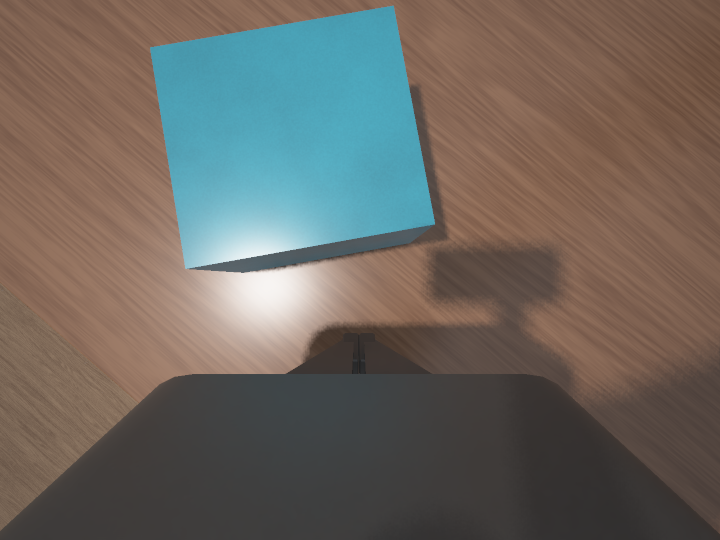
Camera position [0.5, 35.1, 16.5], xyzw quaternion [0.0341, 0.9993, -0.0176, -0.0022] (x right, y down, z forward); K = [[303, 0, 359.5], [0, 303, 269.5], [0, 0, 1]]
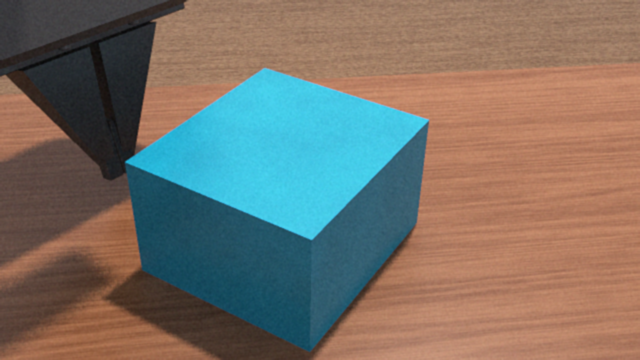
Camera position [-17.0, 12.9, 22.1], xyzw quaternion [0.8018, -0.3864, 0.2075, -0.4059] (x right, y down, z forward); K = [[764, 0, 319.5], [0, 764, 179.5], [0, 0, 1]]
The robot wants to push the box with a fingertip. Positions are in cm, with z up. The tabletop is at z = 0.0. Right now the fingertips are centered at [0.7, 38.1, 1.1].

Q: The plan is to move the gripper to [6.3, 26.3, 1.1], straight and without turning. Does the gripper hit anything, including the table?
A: Yes.

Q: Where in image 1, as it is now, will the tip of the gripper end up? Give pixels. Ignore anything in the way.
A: [235, 118]

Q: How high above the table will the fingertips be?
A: 1.1 cm
